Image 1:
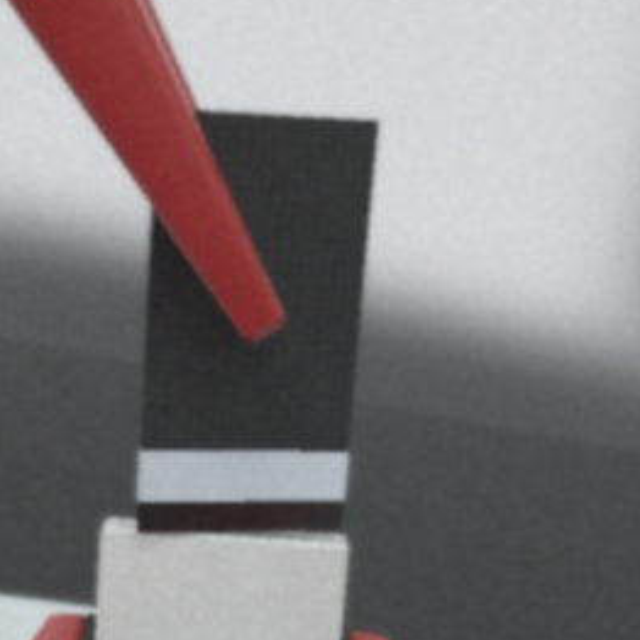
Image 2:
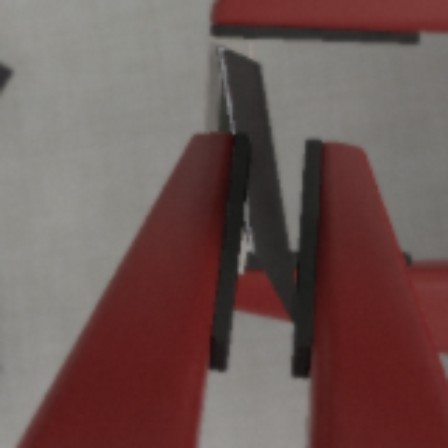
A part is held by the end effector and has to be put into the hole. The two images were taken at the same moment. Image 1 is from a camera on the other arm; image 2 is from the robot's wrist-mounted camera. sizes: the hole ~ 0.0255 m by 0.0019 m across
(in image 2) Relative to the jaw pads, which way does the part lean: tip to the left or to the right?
left
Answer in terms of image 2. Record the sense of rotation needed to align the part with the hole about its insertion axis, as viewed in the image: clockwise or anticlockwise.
clockwise
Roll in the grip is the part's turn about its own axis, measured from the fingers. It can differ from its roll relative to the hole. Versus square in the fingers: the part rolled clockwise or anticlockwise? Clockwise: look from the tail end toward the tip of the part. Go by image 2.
anticlockwise
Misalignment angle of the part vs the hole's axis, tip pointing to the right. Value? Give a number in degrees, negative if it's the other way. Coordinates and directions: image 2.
-7
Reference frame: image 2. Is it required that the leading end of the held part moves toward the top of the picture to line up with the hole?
no
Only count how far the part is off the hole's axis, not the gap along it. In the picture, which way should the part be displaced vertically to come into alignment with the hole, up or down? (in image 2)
Down
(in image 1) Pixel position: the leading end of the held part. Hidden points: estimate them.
(239, 530)
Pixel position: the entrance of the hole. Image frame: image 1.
(225, 531)
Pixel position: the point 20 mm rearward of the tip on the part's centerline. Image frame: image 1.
(251, 368)
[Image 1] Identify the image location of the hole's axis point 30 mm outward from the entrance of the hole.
(243, 281)
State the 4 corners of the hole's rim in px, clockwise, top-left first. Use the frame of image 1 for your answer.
(120, 522), (330, 537), (331, 541), (118, 526)
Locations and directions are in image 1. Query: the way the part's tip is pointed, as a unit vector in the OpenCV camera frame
[-0.07, 0.95, 0.30]
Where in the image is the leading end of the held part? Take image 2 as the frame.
(235, 143)
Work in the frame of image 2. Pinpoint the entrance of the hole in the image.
(225, 156)
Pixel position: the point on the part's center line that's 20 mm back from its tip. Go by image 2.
(250, 161)
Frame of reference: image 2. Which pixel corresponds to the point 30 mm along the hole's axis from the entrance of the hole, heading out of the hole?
(211, 185)
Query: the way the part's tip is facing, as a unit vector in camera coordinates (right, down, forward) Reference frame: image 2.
[-0.13, 0.06, 0.99]
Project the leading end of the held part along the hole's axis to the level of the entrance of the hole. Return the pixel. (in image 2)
(236, 143)
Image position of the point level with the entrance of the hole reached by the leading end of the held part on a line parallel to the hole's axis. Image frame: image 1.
(239, 535)
